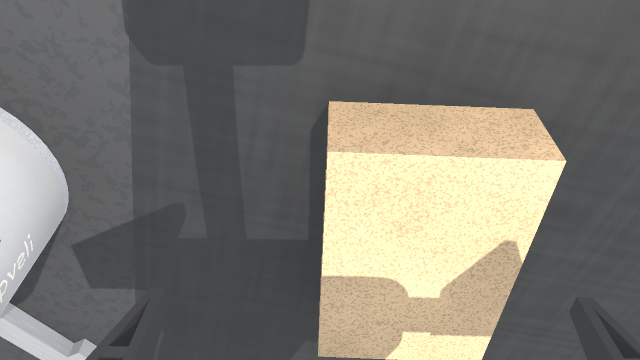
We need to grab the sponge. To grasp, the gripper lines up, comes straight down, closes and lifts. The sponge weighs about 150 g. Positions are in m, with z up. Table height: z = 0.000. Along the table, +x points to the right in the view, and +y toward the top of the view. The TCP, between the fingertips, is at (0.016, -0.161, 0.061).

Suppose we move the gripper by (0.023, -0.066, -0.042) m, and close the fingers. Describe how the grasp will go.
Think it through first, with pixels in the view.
Open fingertips: (281, 316) and (536, 322)
Their height above the table: 0.019 m
Way in: clear.
The fingers overlap it by 0.010 m from their tips.
Width at the pads: 0.065 m
Once gripped, the pads press on it head-on.
Weight: about 150 g
Center of mass: (413, 247), 0.037 m horizontally from the middle of where it's gripped
The pads can hold that.
Answer: It's held firmly, and lifts cleanly.
